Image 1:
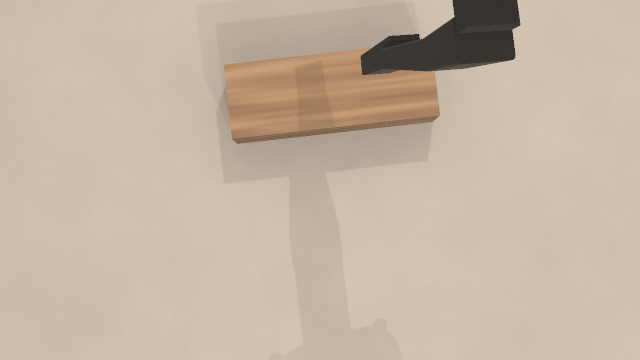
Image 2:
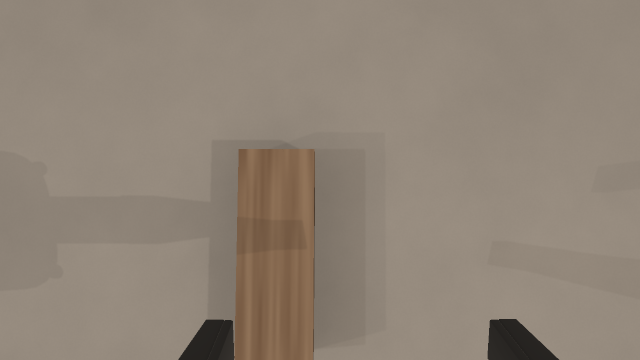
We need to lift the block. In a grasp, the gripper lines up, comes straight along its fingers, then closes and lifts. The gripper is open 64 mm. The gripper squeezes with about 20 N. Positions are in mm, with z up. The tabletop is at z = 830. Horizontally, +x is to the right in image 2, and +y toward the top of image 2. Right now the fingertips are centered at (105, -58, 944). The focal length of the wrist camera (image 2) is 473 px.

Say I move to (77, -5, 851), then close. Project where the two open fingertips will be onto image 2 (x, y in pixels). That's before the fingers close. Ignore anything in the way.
(210, 167) and (350, 166)

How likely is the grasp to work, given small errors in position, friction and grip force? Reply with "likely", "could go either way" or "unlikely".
likely
